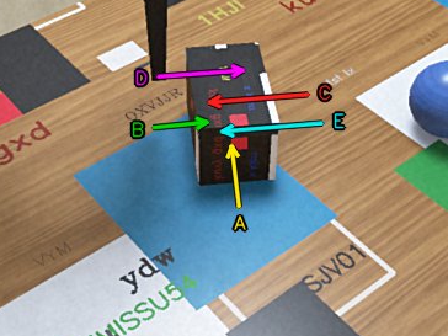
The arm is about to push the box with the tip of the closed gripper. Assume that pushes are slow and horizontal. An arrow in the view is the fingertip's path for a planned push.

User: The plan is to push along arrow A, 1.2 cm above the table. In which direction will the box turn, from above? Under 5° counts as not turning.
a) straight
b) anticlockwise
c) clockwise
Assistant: a
